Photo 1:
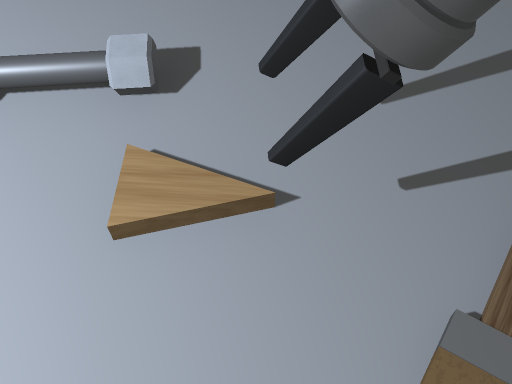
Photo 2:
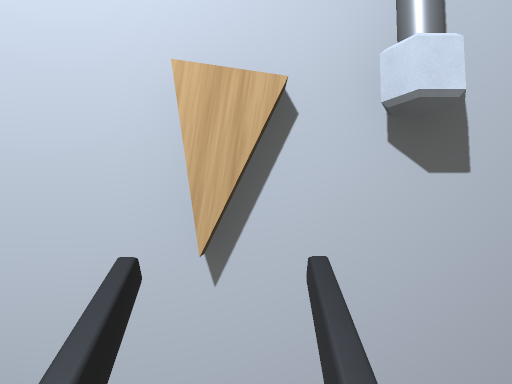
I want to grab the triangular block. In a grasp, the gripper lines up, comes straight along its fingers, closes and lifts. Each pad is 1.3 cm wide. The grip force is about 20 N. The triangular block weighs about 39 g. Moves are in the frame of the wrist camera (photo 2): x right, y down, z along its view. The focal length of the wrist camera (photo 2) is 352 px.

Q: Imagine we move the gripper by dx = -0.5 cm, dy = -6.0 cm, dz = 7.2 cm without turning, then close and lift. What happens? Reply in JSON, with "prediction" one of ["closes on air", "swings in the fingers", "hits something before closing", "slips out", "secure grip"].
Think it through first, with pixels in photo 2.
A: Open fingertips: (173, 134) and (279, 134)
Their height above the table: 1.1 cm
Way in: clear.
The fingers overlap it by 1.3 cm from their tips.
Width at the pads: 4.5 cm
Once gripped, the pads press on it about 15° from head-on.
Weight: about 39 g
Center of mass: (221, 132)
The pads can hold that.
Answer: {"prediction": "secure grip"}

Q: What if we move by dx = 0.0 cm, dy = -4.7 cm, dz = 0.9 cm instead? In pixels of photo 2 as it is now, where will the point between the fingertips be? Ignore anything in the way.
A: (226, 140)

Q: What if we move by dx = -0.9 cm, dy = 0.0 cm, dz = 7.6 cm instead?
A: (220, 240)

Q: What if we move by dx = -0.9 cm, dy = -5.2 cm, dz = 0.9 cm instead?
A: (203, 128)
